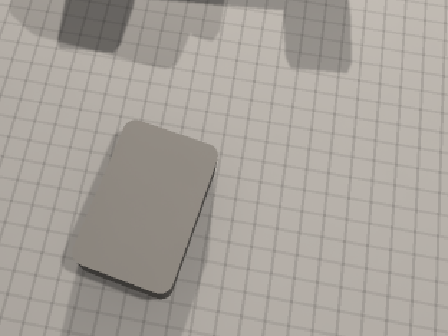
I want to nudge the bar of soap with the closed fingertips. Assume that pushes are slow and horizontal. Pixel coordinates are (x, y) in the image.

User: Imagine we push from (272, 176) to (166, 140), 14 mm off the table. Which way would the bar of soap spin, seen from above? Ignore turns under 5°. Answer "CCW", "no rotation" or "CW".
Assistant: CCW
